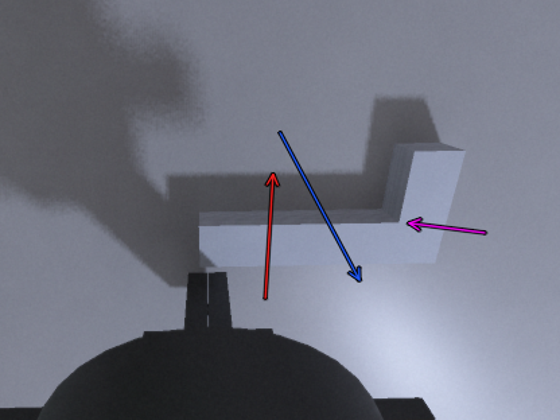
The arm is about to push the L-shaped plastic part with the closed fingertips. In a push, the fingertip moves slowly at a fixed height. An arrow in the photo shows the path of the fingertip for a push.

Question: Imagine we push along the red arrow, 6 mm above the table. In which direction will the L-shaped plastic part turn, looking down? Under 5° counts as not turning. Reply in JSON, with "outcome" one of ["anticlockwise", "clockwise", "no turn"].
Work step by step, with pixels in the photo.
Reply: The push goes from [265, 298] to [273, 174].
In the photo, it goes mostly up.
The center of mass is at [338, 225].
The push's line passes left of the center of mass.
Pushing up, left of the center of mass, turns it clockwise.
Answer: {"outcome": "clockwise"}
